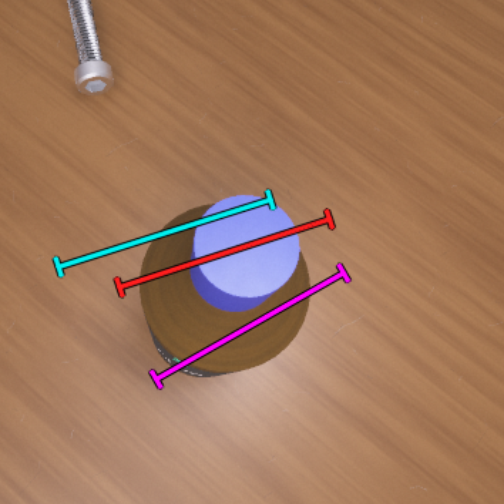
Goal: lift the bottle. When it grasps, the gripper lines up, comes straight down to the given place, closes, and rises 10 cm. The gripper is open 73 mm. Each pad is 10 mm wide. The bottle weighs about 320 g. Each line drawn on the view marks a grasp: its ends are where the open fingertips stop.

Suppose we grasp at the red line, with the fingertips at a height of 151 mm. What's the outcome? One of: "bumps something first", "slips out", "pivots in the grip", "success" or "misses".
success
